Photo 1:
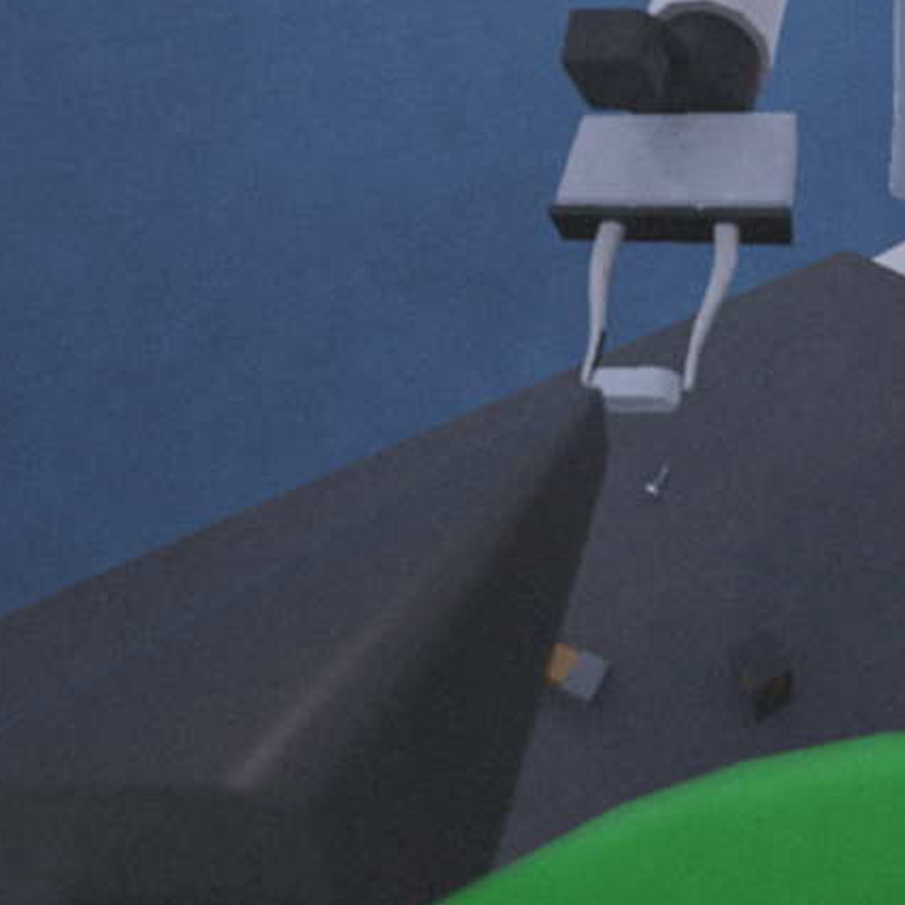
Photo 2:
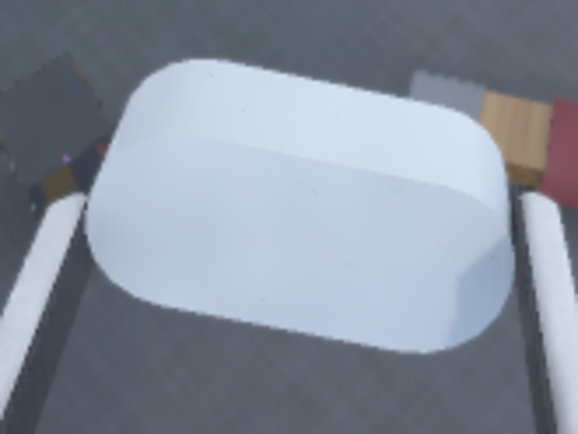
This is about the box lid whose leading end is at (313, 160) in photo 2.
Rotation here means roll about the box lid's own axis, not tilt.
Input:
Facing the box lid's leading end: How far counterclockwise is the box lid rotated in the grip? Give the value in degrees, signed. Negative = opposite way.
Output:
13
